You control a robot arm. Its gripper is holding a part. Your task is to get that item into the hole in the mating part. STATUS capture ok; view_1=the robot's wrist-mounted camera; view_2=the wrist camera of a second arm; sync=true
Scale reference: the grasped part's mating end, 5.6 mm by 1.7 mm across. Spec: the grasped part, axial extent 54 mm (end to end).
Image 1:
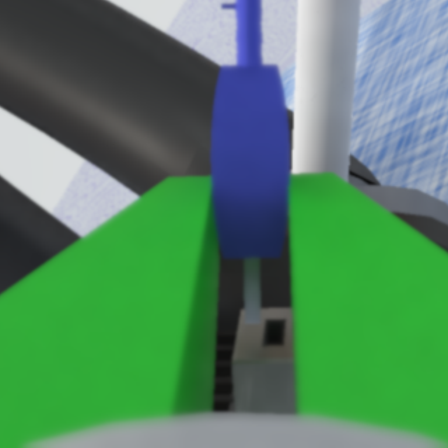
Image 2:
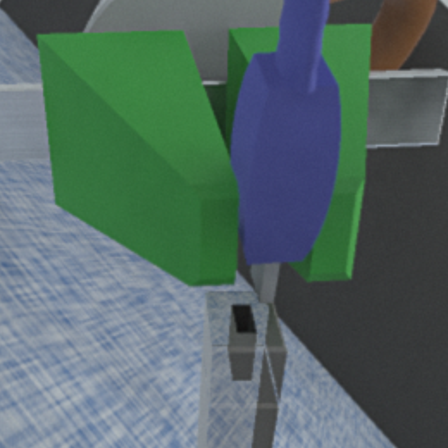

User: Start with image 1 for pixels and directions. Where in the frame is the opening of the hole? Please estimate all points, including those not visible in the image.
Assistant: (274,332)
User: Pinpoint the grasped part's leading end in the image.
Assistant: (252,317)
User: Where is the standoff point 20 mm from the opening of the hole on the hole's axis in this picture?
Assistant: (265,173)
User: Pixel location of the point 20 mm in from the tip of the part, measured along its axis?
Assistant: (250,144)
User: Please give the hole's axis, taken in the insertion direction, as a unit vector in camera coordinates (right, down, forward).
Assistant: [0.04, 0.95, 0.30]
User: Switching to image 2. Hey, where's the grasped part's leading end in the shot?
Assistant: (261,287)
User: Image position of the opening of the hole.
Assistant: (243,318)
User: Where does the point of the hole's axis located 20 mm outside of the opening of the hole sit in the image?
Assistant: (259,167)
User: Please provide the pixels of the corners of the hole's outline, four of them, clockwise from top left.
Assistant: (231,303), (250,303), (257,333), (236,333)
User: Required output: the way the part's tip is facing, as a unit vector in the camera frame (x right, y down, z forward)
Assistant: [0.02, 0.66, 0.75]
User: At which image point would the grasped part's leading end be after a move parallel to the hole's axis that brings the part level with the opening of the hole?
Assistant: (259,308)
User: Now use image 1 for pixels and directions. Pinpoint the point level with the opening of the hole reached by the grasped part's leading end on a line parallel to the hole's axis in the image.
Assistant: (254,341)
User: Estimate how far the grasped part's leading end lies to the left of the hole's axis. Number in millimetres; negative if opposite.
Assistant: 2
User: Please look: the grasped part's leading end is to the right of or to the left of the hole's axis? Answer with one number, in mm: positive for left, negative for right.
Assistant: 2
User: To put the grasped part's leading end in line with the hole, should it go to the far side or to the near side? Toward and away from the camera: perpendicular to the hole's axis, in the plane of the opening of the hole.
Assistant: far side
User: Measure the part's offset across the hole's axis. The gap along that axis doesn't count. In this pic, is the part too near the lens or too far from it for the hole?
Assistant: Too near
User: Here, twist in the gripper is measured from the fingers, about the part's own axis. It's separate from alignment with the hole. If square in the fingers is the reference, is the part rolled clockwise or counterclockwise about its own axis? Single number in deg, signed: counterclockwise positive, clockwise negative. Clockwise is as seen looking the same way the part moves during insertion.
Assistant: 1
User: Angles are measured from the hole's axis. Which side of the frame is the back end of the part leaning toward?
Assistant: Right
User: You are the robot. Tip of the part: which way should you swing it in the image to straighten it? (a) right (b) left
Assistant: a
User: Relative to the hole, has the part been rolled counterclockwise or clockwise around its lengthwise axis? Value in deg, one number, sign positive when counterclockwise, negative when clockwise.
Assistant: 5
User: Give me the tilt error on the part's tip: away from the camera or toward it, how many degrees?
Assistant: Toward the camera, 13°
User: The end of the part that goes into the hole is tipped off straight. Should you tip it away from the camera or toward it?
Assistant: away
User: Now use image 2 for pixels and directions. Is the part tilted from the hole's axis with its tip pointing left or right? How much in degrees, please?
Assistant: 1° left
